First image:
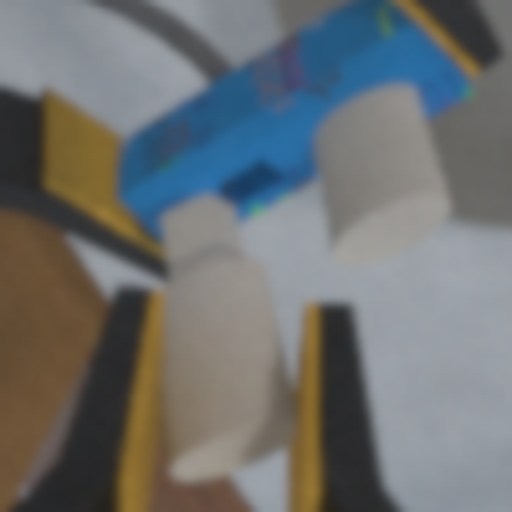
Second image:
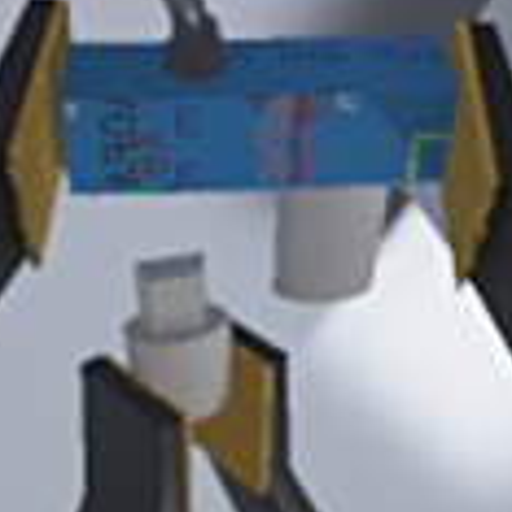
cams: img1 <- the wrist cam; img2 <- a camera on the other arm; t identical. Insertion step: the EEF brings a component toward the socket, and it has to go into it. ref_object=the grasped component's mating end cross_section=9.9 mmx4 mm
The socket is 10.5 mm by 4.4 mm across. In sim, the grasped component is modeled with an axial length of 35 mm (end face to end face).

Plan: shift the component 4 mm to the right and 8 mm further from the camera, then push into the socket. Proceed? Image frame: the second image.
Not yet. Tilt the component's back end 9° nearer to the camera, pivoting on its tip. Roll it 9° anticlockwise, as seen from its back end. Then make that move, and slide it straight in.
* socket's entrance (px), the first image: (247, 185)
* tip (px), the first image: (192, 212)
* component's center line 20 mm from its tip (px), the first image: (214, 338)
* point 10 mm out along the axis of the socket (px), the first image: (251, 233)
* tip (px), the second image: (172, 267)
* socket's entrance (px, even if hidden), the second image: (196, 168)
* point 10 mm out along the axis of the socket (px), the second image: (197, 226)
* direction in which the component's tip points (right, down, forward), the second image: [0.06, -0.76, -0.64]
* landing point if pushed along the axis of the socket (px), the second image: (169, 206)
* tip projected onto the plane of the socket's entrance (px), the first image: (190, 162)
